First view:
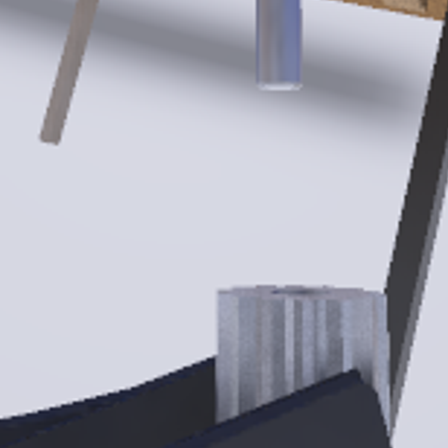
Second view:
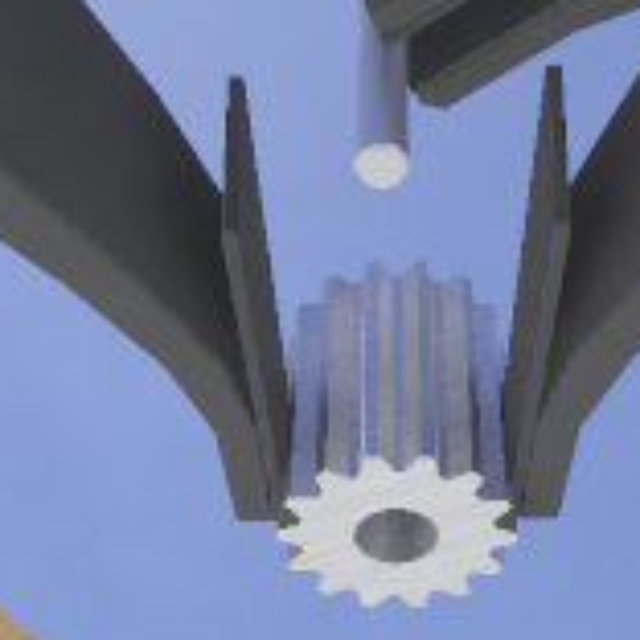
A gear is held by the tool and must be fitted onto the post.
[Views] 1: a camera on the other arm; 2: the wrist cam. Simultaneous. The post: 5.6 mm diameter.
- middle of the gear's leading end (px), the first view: (300, 292)
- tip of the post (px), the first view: (279, 87)
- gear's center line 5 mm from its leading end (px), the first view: (300, 337)
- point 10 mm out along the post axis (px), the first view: (280, 172)
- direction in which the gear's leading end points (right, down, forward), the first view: [0.01, -0.98, 0.20]
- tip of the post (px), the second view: (382, 169)
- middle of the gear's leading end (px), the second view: (395, 342)
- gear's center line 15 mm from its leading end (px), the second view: (395, 463)
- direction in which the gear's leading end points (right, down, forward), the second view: [0.05, -0.78, 0.62]
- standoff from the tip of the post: 24 mm
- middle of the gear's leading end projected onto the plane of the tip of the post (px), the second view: (394, 183)
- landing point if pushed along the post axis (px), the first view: (297, 87)
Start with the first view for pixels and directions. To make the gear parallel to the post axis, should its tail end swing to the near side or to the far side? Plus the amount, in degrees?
0 deg
